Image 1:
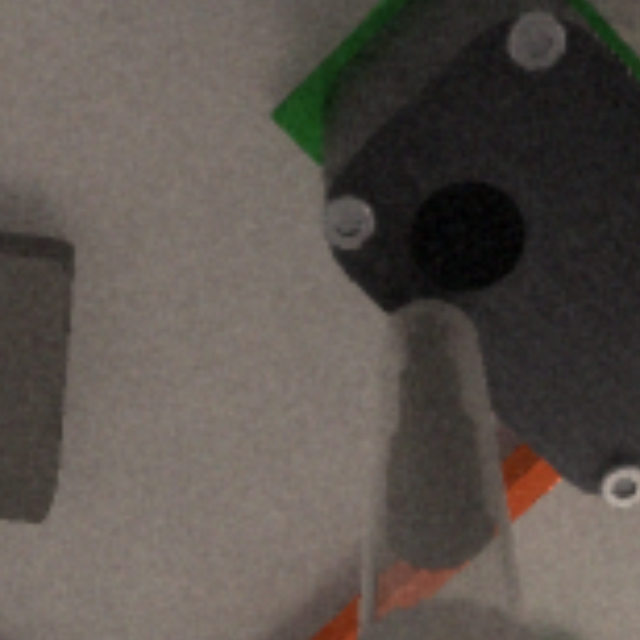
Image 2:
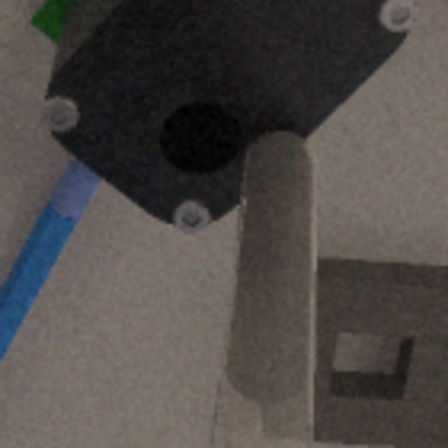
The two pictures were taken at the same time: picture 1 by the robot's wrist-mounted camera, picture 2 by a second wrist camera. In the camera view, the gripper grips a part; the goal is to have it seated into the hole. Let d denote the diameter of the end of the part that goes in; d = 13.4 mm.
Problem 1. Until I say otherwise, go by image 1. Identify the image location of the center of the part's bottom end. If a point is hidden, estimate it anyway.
[428, 346]
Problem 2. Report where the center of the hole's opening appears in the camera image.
[467, 237]
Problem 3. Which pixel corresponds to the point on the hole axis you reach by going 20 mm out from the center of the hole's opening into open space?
[484, 294]
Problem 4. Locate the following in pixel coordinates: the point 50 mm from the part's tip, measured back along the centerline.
[435, 483]
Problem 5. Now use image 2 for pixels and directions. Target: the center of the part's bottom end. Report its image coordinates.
[281, 160]
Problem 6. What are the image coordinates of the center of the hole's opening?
[200, 139]
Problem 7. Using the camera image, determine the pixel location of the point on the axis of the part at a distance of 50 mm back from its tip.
[269, 333]
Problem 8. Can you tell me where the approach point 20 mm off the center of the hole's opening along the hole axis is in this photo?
[204, 190]
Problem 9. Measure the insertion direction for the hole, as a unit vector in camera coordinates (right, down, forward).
[-0.01, -0.39, 0.92]
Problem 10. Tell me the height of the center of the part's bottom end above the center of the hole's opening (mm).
1.1 mm
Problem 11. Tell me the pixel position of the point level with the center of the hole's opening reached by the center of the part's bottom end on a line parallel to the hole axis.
[280, 157]
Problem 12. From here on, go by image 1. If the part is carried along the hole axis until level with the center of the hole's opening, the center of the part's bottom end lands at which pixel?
[427, 343]
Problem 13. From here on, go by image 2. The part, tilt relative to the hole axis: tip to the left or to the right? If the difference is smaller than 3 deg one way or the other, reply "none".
right
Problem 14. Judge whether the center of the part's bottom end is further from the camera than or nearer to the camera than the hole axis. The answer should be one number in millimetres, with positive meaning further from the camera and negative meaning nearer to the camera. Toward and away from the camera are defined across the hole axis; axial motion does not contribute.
6.2
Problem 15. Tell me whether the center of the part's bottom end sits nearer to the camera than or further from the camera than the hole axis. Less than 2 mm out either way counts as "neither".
further
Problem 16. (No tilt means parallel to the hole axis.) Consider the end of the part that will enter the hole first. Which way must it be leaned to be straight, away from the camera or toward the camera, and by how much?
Away from the camera, 2.9°
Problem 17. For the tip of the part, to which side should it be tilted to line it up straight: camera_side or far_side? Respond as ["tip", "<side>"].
["tip", "far_side"]
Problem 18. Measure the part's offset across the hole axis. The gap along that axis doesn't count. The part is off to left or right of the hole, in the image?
Right
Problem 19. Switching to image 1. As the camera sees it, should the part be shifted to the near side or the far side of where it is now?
the near side
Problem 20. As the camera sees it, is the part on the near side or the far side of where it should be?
the far side
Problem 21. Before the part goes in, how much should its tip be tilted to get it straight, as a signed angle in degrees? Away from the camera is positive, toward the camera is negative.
-8.4°
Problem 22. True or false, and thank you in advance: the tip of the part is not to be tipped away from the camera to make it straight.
True
